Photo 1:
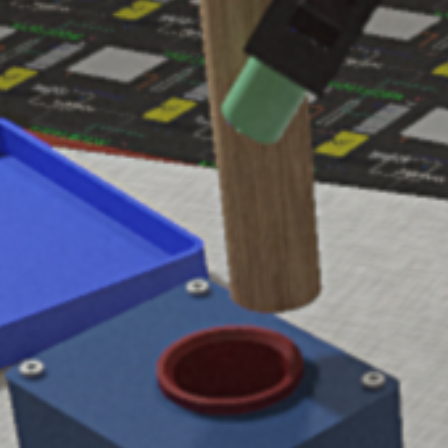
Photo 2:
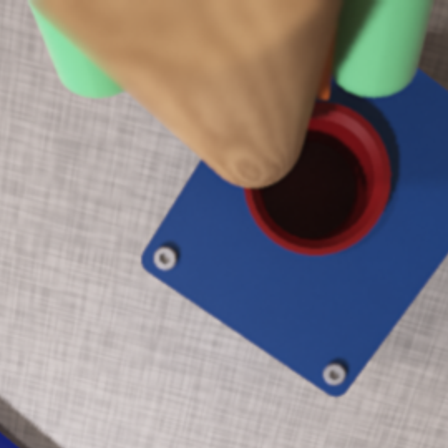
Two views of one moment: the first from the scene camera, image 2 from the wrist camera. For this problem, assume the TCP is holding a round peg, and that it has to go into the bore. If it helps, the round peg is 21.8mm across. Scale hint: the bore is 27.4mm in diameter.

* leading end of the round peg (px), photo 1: (276, 290)
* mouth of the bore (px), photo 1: (229, 363)
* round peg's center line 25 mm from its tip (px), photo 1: (267, 197)
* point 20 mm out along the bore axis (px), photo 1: (222, 290)
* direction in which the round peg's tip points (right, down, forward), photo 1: [-0.02, 0.81, 0.59]
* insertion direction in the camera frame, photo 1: [-0.02, 0.81, 0.59]
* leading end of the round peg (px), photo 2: (252, 134)
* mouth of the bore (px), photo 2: (316, 180)
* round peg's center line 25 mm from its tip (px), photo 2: (246, 115)
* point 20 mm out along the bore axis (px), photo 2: (321, 173)
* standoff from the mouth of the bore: 12.3 mm
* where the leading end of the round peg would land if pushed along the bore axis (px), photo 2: (254, 141)
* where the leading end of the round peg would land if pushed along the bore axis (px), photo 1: (280, 333)

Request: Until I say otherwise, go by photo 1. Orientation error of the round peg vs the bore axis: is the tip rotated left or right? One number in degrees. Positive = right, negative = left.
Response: 0

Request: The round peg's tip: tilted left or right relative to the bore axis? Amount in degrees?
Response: 0 deg

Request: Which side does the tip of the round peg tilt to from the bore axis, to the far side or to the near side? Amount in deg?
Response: 0 deg

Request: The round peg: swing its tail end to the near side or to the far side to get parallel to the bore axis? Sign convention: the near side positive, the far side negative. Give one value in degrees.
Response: 0

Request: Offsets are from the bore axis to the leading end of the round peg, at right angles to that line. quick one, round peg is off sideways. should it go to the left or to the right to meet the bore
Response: to the left

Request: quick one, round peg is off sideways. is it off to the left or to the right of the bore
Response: to the right

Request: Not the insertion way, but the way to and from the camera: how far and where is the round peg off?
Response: 11.4 mm too far from the camera

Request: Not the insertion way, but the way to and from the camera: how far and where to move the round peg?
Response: 11.4 mm closer to the camera

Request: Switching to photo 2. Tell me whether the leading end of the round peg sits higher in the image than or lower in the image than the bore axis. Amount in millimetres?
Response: 8.6 mm higher

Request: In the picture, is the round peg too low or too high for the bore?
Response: It's too high in the picture.

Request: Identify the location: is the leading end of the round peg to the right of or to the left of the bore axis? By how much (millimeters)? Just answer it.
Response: 14.6 mm left

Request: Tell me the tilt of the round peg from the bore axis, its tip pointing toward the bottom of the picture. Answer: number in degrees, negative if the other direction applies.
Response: 0
